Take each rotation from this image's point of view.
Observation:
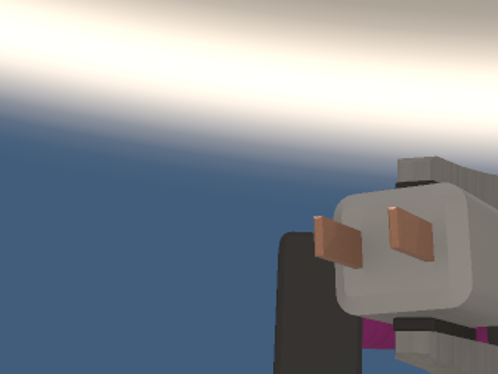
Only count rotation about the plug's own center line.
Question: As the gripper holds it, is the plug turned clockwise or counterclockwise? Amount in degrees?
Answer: 4° counterclockwise

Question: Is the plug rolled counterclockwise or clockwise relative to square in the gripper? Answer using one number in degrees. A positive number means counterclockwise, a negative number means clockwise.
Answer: 4
